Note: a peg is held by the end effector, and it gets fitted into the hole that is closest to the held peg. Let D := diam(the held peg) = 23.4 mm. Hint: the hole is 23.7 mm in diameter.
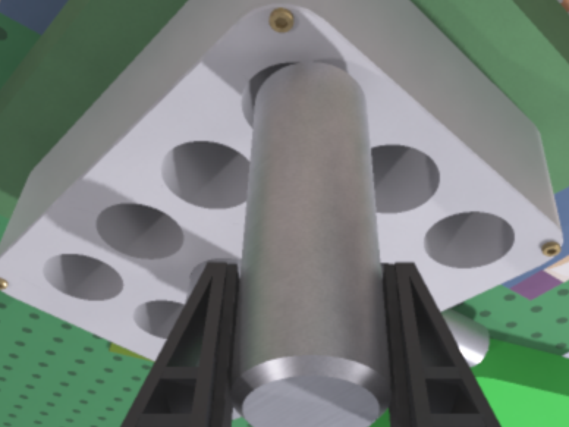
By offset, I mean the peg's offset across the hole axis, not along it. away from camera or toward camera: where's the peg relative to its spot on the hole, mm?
toward camera, 4 mm

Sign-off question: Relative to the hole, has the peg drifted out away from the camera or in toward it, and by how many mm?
In toward the camera, 4 mm

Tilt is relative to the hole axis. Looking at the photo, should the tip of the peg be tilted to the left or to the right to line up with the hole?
To the right.

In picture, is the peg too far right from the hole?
Yes

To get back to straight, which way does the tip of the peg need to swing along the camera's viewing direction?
Toward the camera

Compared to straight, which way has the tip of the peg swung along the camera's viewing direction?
Away from the camera

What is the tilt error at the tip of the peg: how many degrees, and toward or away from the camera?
3° away from the camera
